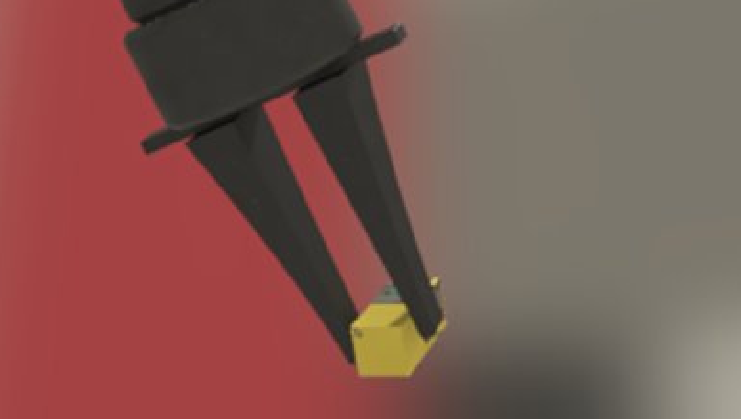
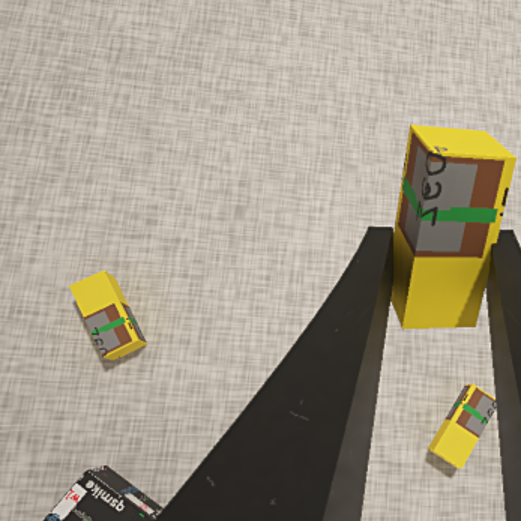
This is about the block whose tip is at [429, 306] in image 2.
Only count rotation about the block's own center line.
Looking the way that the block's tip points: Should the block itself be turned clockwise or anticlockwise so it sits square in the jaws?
Clockwise

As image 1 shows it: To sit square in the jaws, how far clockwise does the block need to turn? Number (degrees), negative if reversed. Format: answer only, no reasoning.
-18

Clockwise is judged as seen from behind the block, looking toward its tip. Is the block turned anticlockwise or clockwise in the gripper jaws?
Anticlockwise

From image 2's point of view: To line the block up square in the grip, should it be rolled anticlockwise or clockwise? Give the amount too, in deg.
Clockwise, 18°
